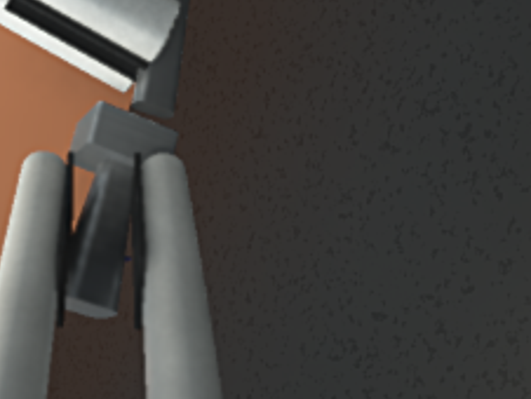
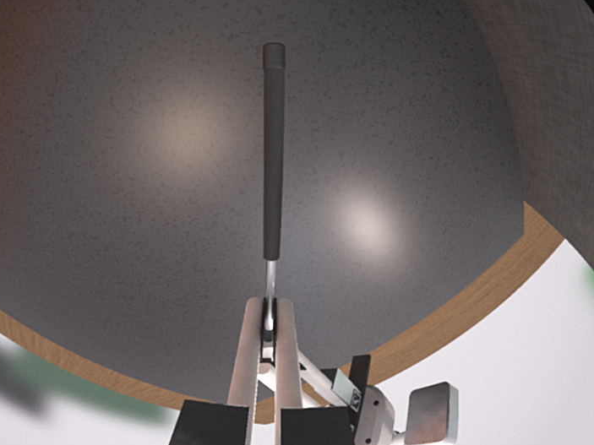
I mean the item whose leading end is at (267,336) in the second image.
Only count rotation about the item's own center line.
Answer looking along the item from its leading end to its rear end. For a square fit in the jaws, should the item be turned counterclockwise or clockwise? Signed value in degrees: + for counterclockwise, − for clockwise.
-23
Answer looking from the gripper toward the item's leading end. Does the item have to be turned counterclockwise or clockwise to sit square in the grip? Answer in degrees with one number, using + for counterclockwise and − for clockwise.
23
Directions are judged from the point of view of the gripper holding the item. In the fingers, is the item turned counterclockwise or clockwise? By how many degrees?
clockwise, 23°
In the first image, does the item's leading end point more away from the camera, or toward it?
away
